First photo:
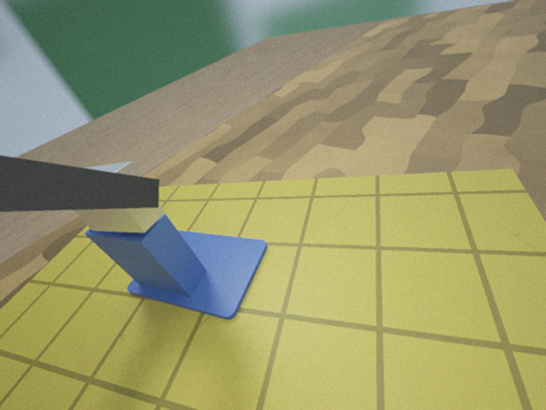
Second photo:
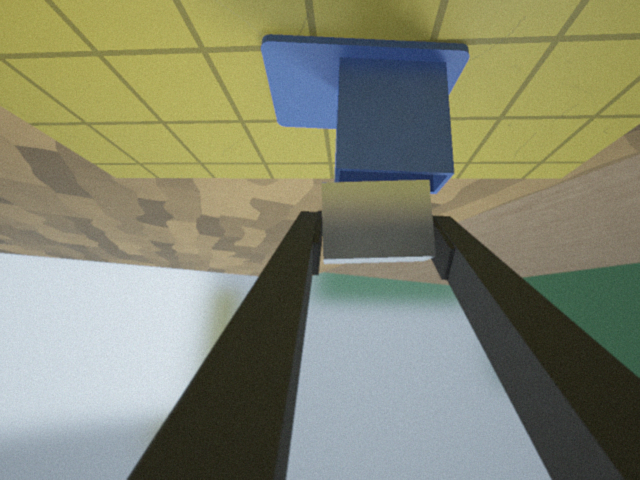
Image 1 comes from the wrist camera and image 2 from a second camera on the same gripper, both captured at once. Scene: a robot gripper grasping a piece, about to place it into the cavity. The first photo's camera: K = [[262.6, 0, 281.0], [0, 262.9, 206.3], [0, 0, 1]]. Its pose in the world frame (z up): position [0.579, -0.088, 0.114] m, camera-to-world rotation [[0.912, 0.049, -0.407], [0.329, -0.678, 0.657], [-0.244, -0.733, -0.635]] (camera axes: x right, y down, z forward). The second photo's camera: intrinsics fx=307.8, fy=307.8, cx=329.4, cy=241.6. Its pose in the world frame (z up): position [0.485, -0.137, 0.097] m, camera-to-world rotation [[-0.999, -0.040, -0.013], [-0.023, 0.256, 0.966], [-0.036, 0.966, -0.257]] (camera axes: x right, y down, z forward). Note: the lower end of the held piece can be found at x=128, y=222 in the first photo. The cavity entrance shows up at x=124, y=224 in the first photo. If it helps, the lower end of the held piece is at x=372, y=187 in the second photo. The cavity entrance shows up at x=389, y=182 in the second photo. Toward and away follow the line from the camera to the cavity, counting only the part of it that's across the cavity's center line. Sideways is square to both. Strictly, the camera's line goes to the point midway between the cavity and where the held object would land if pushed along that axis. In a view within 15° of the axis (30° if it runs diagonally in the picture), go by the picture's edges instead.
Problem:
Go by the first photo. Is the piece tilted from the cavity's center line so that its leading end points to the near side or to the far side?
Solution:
near side

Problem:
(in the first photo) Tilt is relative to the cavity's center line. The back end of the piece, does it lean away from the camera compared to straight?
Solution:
Yes

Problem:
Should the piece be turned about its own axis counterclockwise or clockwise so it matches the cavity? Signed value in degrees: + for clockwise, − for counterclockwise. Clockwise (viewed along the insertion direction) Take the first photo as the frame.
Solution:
1

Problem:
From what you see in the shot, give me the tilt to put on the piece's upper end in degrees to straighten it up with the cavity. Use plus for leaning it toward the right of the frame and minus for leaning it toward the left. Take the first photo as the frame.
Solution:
-3°

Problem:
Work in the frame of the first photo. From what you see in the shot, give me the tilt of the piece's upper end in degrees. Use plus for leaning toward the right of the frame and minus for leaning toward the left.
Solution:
3°

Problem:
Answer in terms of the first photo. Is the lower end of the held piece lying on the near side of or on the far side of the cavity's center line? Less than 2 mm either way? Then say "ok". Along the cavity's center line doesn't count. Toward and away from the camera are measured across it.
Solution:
near side

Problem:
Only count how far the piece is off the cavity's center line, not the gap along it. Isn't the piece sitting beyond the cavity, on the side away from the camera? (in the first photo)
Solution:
No

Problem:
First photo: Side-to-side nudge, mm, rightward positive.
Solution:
-1.8 mm
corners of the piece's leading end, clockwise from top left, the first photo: x=92, y=230, x=114, y=213, x=165, y=212, x=144, y=232
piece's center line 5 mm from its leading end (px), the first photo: x=121, y=213
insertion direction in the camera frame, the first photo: [0.24, 0.73, 0.64]
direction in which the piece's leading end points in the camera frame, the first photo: [0.27, 0.79, 0.54]
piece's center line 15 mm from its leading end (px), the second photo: x=374, y=230
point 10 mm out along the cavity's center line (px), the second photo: x=390, y=208
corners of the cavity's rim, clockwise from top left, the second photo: x=340, y=170, x=448, y=175, x=433, y=192, x=338, y=188
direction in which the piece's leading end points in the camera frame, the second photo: [-0.03, -0.99, 0.17]
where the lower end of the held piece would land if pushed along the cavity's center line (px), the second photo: x=372, y=180
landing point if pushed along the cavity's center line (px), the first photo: x=131, y=226

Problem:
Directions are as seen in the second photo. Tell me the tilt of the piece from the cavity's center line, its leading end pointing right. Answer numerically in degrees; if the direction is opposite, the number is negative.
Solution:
-3
